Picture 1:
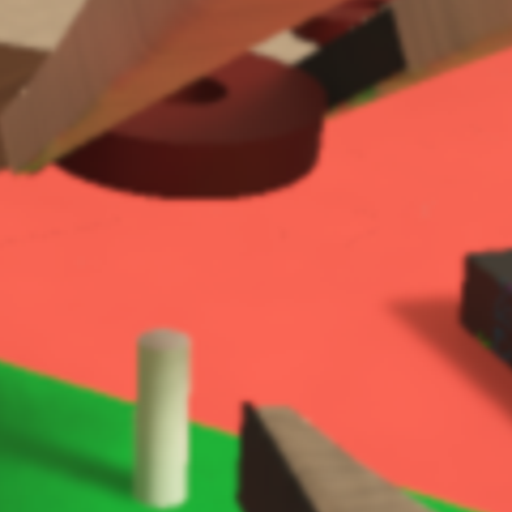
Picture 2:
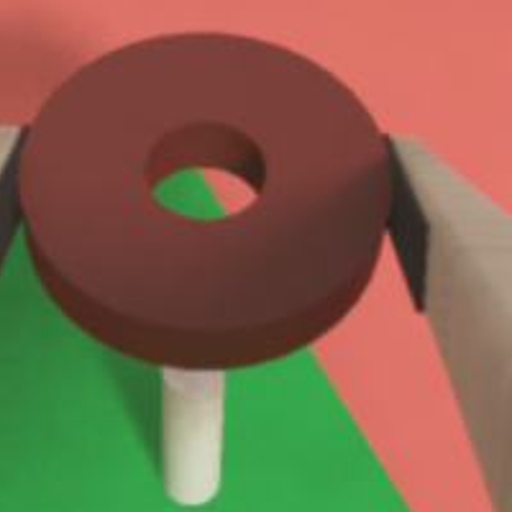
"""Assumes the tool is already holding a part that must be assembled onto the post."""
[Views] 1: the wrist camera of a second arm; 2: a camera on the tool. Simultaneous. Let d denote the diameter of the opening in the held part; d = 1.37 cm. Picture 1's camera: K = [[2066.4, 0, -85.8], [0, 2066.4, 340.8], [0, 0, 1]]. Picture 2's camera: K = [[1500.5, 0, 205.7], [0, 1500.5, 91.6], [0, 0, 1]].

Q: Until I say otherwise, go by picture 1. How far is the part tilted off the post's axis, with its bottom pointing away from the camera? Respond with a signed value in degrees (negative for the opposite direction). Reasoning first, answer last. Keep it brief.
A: If it were straight, the part would be seen about 72° from end-on
It's seen about 68° from end-on
Its back end leans 72 - 68 = 4° towards the camera, so its bottom points away from the camera
Answer: 4

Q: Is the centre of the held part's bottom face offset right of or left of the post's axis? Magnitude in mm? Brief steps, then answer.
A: Bottom at (175, 144), post at (163, 339)
Gap along the axis ≈ 31.3 mm
Pushed straight on, it lands at (170, 339)
Its miss has a component of 6.9 px right
Scale that way ≈ 6.56 px/mm
Offset = 6.9 / 6.56 = 1.1 mm
Answer: 1.1 mm right
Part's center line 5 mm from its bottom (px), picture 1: (178, 112)
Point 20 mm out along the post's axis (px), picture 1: (166, 216)
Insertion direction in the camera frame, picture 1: [0.02, 0.92, 0.39]
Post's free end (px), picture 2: (193, 369)
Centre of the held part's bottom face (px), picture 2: (203, 214)
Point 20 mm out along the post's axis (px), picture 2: (195, 272)
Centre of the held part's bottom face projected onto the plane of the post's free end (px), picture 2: (199, 373)
